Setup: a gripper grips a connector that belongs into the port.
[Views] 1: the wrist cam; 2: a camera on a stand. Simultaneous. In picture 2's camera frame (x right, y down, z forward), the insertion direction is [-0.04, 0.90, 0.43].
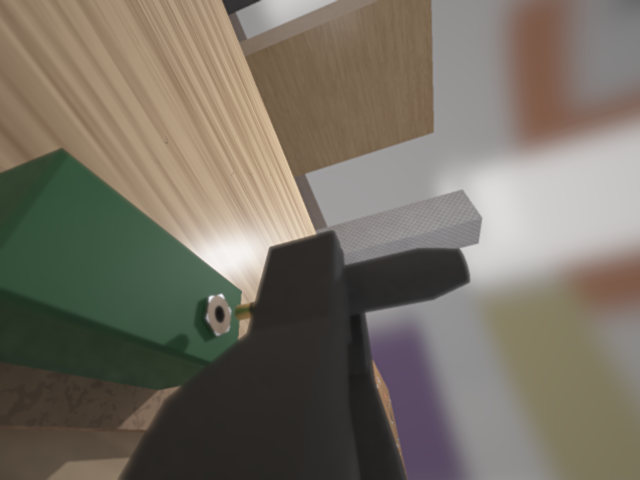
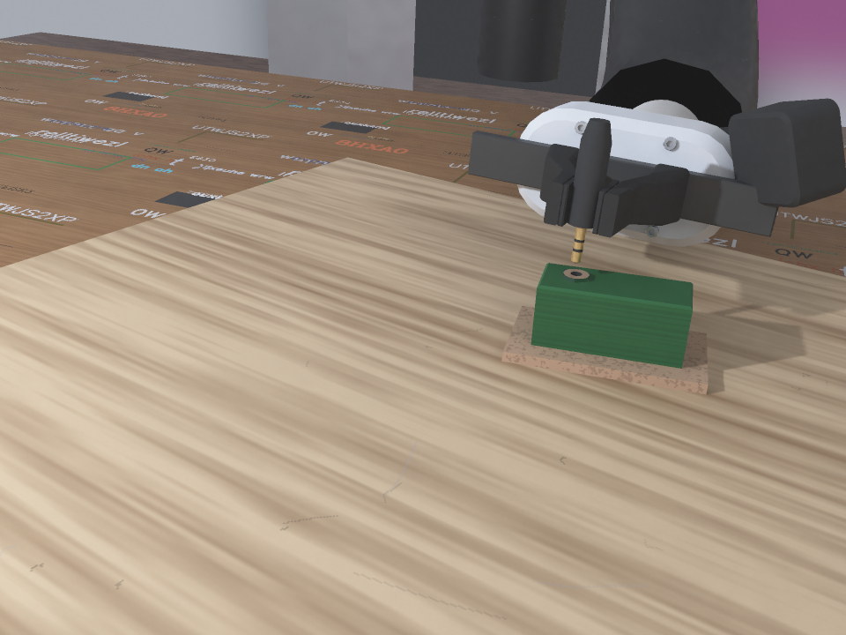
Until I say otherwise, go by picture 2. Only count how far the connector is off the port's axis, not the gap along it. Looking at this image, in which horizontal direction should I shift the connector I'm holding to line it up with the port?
To the right.
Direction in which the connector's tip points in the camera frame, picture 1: [-0.94, 0.25, 0.24]
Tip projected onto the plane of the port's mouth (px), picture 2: [574, 273]
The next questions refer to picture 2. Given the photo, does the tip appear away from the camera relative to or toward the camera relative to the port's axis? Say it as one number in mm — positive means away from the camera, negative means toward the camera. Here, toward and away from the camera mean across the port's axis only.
0.5
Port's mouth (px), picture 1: [219, 314]
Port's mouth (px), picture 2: [576, 273]
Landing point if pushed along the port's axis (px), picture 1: [221, 317]
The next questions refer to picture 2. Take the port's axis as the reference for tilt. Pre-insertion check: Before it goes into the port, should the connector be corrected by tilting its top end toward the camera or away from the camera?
Its top end should be tilted 2° toward the camera.
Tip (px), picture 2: [575, 262]
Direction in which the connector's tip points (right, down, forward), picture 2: [-0.09, 0.91, 0.40]
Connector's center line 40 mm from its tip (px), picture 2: [594, 149]
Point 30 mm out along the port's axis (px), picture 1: [342, 284]
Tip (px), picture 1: [237, 313]
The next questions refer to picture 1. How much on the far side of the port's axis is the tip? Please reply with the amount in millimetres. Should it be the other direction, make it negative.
0.5
